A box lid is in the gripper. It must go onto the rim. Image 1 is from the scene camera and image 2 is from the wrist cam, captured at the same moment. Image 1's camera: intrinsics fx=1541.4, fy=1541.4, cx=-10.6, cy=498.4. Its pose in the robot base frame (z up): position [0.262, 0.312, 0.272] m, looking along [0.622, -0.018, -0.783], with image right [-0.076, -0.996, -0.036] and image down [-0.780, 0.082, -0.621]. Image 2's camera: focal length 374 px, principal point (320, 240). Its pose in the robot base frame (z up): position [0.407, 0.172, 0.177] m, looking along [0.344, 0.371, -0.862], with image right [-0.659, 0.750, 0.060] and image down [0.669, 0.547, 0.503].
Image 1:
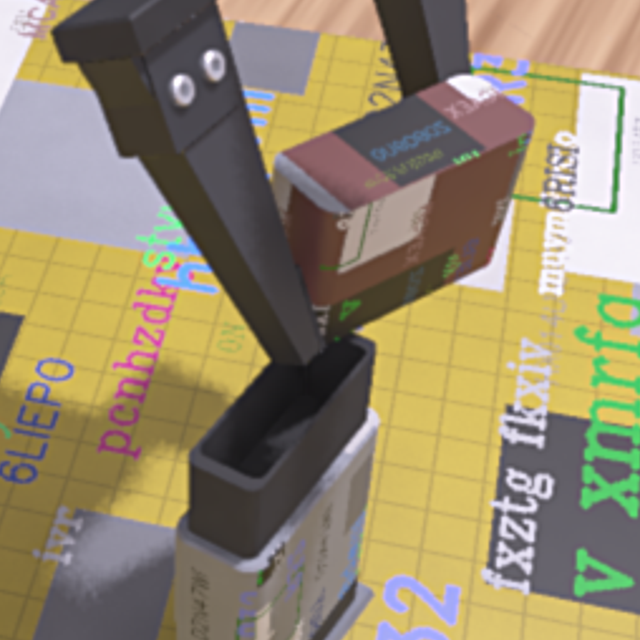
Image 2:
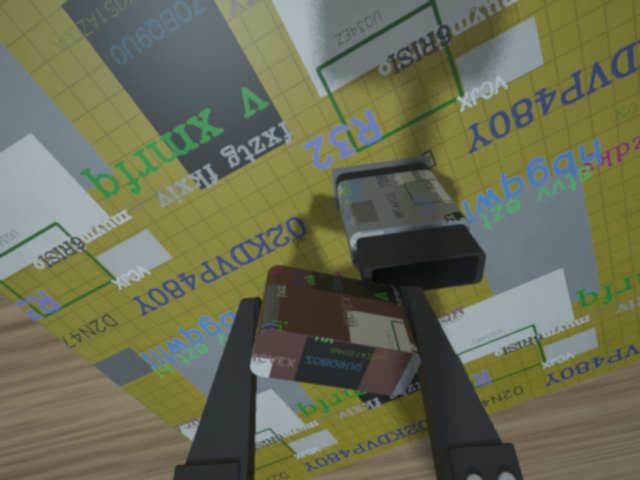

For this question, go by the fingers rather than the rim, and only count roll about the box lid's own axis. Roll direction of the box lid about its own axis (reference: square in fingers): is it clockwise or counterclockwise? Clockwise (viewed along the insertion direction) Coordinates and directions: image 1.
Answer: clockwise
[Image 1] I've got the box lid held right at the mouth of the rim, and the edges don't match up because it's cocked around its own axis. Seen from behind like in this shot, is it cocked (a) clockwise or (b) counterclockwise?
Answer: a
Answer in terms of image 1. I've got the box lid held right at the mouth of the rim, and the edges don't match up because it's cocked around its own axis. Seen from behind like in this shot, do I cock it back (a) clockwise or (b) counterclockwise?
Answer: b
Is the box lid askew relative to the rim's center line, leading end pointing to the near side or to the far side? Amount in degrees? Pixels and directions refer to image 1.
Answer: 0°
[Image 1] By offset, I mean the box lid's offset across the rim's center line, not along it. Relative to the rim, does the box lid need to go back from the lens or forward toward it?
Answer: Forward toward the lens, 30.8 mm.
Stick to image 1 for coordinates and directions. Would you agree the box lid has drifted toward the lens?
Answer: No
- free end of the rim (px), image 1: (284, 399)
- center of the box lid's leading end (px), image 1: (372, 278)
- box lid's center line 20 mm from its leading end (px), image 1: (394, 191)
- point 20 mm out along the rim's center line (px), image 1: (290, 313)
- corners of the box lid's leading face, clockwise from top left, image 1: (241, 295), (433, 207), (500, 261), (305, 355)
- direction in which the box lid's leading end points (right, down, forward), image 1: [0.01, 0.64, 0.77]
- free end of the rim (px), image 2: (424, 276)
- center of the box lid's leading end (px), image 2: (330, 295)
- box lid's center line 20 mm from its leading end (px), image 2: (333, 337)
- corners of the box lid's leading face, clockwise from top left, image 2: (269, 262), (401, 287), (384, 325), (260, 304)
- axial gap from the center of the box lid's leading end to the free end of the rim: 2.0 mm
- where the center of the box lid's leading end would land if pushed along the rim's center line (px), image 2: (330, 292)
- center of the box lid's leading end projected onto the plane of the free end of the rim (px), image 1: (371, 286)
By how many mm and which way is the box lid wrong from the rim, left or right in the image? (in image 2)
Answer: 33.1 mm left
